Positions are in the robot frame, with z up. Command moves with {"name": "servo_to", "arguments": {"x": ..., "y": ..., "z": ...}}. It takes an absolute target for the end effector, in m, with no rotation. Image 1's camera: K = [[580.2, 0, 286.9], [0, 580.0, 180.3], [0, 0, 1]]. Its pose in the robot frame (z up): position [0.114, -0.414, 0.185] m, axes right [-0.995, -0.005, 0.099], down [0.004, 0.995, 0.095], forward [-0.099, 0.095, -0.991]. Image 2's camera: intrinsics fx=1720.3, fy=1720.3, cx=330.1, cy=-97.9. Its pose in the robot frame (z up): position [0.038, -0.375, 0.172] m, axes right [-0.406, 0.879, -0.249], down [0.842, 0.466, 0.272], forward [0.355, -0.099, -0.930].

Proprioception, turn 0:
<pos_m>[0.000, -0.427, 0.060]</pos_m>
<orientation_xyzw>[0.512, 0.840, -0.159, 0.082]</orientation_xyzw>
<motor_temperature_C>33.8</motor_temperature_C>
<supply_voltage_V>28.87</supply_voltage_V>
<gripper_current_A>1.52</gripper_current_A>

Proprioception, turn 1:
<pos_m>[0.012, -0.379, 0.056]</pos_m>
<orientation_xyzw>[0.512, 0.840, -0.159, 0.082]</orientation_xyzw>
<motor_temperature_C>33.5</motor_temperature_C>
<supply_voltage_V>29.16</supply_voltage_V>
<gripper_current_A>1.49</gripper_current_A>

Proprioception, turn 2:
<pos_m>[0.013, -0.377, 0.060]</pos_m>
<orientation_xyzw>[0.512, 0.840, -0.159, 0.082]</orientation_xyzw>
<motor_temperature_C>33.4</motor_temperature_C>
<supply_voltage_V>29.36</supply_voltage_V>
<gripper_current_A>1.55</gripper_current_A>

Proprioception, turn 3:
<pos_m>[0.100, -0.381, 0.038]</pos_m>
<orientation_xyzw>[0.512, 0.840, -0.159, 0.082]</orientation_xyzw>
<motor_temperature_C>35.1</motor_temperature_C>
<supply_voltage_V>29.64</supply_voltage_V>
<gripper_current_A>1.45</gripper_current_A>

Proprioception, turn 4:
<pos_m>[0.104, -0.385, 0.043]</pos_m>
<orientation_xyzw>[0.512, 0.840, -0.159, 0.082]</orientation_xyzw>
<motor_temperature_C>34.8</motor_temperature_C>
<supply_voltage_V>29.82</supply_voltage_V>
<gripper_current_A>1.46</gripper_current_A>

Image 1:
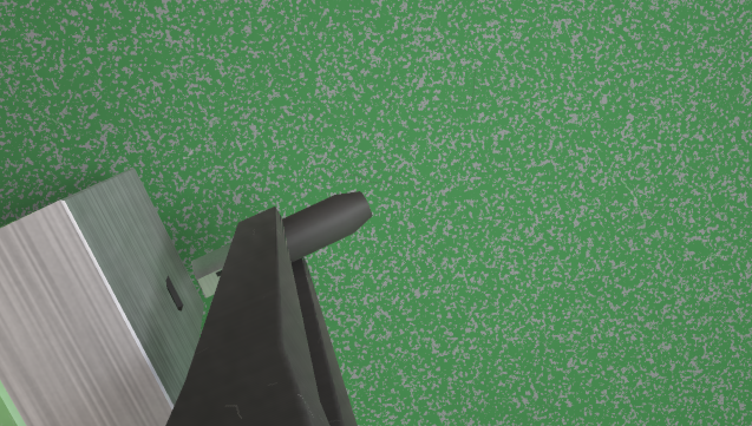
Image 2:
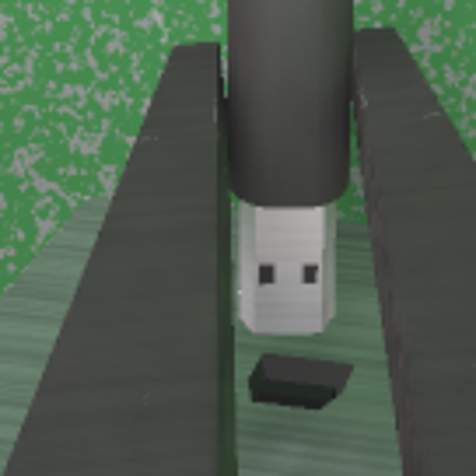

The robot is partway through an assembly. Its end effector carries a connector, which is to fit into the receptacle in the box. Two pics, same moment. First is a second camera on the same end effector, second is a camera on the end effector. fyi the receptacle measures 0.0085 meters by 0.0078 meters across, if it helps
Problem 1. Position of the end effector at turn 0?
[0.000, -0.427, 0.060]
